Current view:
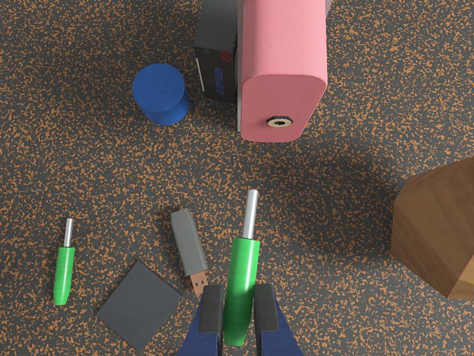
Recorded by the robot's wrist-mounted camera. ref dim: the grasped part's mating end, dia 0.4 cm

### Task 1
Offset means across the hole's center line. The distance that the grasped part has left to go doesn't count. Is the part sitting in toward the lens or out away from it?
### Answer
in
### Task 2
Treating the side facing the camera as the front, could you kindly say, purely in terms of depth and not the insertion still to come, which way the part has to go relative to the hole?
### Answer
Toward the back
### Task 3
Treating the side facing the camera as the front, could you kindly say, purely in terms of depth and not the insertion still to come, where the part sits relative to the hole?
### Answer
In front of it
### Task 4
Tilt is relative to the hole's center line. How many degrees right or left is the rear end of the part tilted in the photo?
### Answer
6° left.
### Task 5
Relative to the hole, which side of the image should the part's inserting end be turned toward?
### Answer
Left
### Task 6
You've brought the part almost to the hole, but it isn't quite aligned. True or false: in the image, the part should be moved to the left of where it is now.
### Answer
False
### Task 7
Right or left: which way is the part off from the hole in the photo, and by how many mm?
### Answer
Left, 9.4 mm
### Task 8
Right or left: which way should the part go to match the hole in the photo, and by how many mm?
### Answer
Right, 9.4 mm
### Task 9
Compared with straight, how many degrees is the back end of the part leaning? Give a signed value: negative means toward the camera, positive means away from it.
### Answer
-3°
